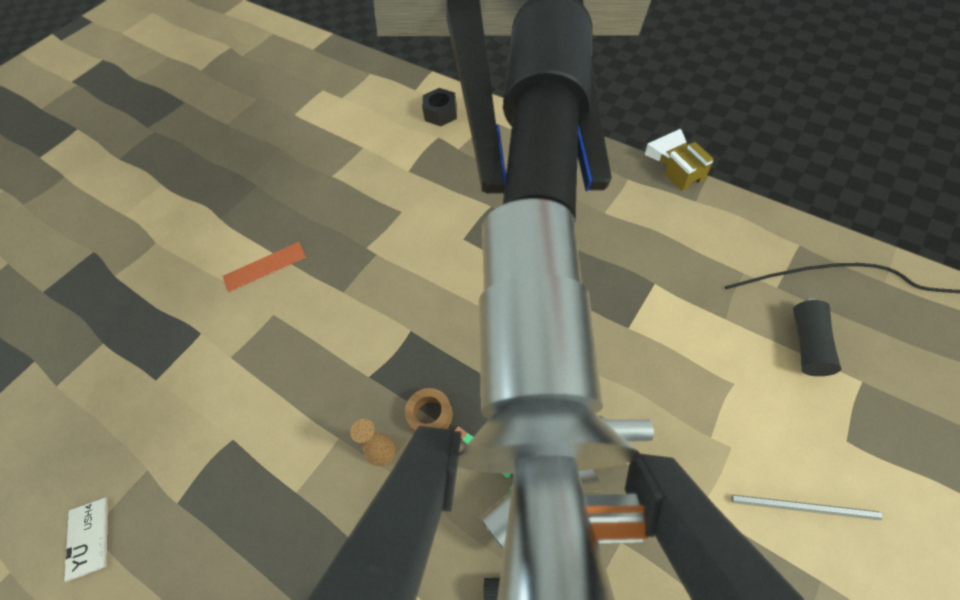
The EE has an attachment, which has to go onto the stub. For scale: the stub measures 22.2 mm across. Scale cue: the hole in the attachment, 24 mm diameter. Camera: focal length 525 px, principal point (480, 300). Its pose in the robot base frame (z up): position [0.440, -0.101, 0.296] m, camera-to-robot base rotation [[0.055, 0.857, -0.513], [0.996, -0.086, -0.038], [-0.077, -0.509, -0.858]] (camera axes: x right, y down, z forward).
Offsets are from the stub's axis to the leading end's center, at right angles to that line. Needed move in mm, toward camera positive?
-4 mm

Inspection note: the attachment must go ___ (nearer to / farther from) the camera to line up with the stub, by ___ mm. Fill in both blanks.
Farther from, 4 mm

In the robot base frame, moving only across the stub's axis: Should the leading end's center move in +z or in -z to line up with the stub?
-z

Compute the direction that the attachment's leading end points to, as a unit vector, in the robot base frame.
[-1.00, 0.04, 0.08]

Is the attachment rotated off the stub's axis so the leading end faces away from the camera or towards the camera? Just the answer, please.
Towards

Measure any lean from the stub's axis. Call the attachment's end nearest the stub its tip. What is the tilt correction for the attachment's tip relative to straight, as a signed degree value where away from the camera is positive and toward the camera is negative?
+3°

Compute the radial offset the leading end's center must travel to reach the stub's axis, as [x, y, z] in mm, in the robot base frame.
[0.3, 2.7, -3.7]

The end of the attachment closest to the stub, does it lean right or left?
It leans left.

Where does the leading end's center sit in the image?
(527, 226)

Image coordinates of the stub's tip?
(538, 219)

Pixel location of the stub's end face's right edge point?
(575, 221)

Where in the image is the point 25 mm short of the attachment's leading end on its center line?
(533, 304)

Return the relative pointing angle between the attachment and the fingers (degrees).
53

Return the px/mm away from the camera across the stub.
2.1

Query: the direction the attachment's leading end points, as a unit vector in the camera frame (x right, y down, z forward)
[-0.02, -0.90, 0.44]

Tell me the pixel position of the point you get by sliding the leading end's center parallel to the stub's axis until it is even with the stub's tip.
(529, 211)
